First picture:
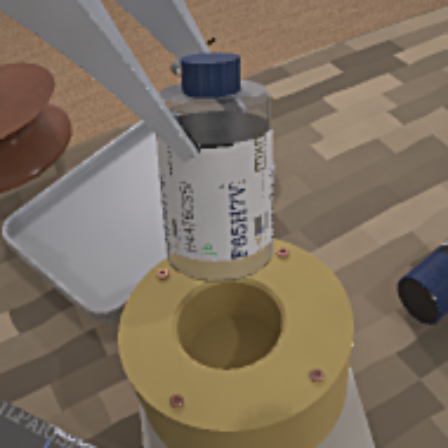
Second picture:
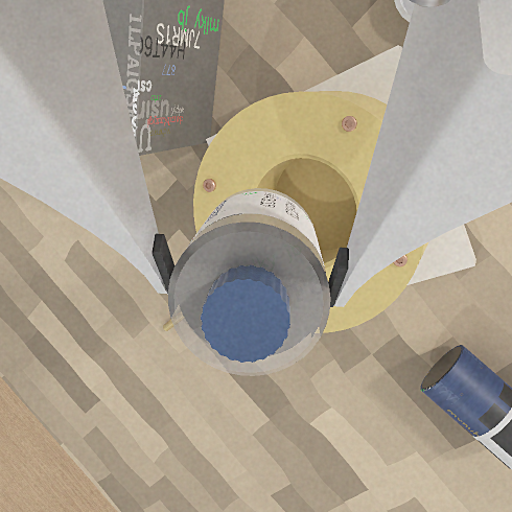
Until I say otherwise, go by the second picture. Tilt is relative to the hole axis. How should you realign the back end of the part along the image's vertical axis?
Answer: Tilt it down

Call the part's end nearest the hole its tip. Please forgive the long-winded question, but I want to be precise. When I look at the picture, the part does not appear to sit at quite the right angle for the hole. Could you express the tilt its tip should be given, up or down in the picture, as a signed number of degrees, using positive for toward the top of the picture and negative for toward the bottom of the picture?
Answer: +2.3°

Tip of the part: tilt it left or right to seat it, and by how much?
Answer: Right by 20.2°

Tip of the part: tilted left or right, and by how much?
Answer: Left by 20.2°

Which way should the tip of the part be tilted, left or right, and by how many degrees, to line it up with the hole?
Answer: Right, 20.2 degrees

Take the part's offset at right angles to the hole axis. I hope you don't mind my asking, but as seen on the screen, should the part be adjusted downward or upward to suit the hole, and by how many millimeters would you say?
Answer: Upward, 1.7 mm

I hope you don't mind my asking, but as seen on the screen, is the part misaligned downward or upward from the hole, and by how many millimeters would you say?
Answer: Downward, 1.7 mm
